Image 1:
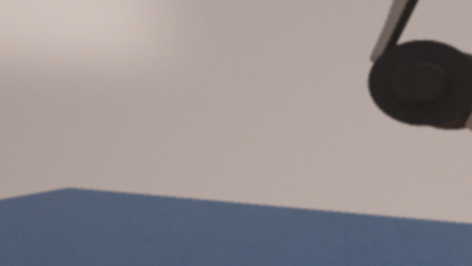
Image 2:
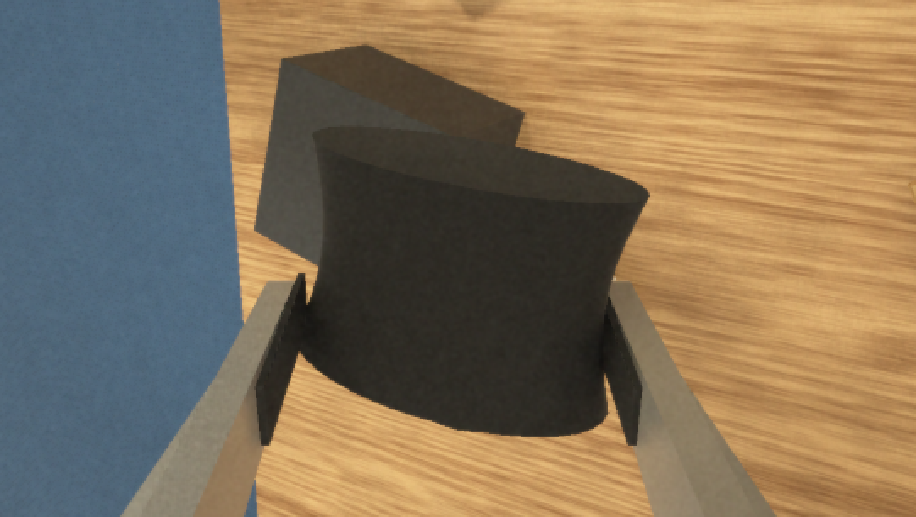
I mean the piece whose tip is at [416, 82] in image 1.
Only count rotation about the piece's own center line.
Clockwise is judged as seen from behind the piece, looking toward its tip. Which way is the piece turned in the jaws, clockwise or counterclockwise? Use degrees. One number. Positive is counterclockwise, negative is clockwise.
-30
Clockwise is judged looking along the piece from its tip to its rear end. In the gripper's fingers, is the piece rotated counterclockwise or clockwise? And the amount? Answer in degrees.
30 degrees counterclockwise
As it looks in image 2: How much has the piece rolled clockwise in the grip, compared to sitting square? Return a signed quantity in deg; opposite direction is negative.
+30
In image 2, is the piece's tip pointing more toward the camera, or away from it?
away
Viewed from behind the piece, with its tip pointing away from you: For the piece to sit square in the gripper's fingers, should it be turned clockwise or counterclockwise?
counterclockwise
